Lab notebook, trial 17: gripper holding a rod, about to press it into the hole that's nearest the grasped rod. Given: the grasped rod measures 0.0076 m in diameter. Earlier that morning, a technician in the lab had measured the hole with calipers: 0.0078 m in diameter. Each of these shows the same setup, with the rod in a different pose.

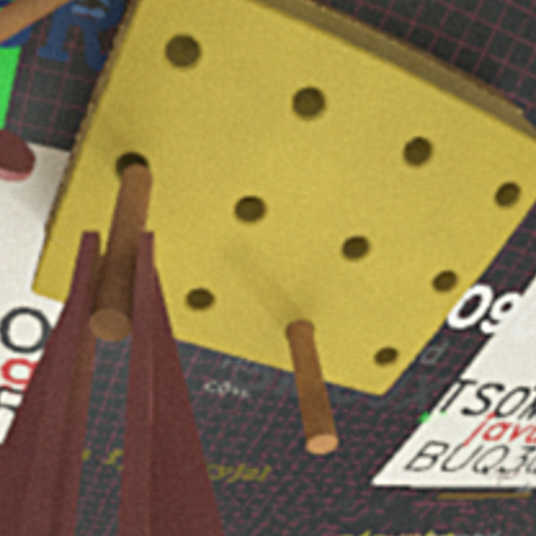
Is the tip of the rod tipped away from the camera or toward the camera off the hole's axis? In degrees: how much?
0 deg
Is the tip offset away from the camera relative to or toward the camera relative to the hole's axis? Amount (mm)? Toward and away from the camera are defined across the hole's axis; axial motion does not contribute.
Away, 1.6 mm

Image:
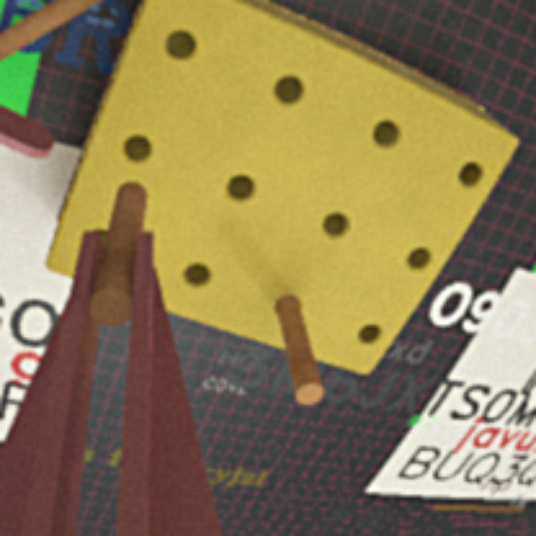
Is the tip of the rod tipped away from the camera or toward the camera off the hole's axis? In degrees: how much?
Away, 4 deg
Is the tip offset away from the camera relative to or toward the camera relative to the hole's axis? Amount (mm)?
Away, 1.8 mm
